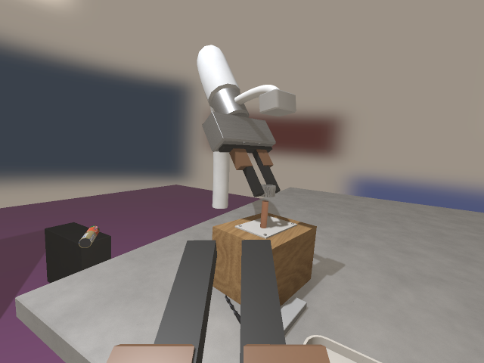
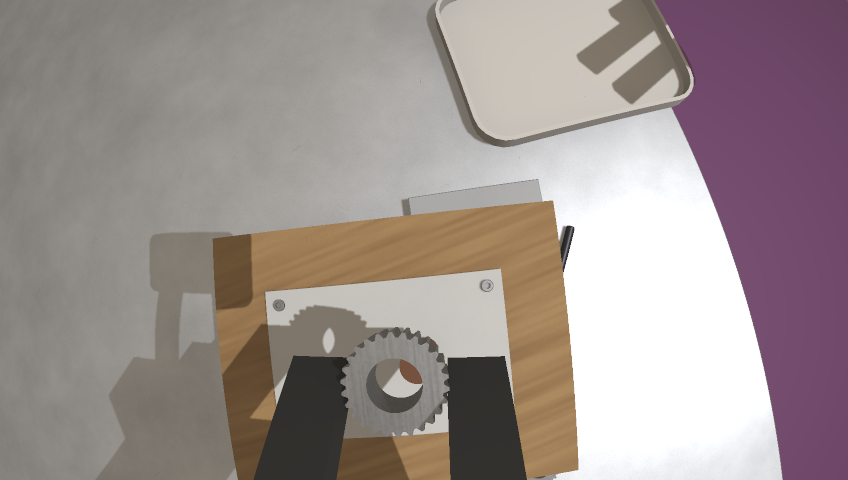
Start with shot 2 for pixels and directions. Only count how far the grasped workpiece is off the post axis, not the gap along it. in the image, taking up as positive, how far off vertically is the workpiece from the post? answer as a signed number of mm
-0.8 mm
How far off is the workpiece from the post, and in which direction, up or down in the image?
0.8 mm down
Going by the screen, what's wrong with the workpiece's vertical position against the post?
It's low
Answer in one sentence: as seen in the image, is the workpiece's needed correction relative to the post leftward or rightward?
Its needed correction is rightward.
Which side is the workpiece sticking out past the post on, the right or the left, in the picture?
left
